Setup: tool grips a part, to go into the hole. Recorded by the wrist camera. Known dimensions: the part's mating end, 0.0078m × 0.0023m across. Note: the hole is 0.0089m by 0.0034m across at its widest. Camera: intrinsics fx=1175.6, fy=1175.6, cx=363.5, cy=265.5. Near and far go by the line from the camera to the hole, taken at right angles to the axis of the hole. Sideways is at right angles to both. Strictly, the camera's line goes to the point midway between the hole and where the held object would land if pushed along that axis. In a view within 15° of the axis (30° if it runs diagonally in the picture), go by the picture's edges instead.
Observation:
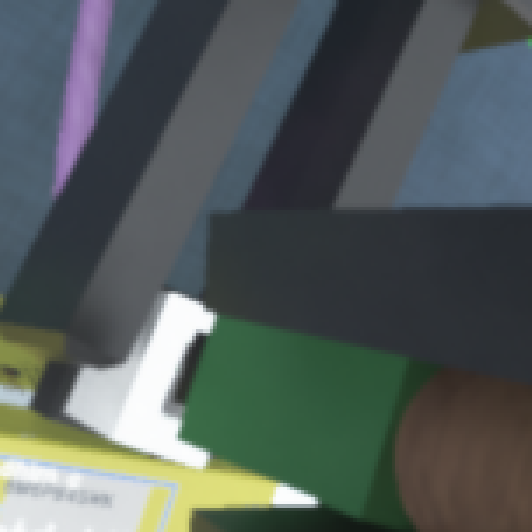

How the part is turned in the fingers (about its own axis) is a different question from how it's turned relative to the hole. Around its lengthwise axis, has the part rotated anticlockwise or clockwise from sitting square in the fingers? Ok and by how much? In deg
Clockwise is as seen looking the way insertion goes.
15.8° clockwise

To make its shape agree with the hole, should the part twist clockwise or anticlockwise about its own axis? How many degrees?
2.7° clockwise

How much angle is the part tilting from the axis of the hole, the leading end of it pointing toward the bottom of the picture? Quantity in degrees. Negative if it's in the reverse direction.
+1.9

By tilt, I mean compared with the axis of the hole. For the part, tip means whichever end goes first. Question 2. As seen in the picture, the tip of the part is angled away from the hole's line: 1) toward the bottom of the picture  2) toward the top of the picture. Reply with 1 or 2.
1

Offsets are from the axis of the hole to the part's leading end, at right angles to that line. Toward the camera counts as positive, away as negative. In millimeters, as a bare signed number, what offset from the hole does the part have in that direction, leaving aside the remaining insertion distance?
7

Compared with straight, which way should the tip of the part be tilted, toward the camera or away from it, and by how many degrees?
Toward the camera, 2.3°
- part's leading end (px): (193, 367)
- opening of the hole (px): (187, 381)
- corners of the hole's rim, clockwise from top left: (188, 340), (213, 350), (185, 422), (160, 413)
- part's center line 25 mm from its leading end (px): (315, 404)
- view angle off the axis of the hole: 27.9°
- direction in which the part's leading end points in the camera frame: [-0.54, -0.05, 0.84]
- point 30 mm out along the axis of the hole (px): (325, 438)
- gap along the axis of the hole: 13 mm
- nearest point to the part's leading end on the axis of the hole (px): (240, 403)
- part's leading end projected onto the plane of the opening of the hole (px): (142, 348)
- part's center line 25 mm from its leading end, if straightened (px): (321, 417)
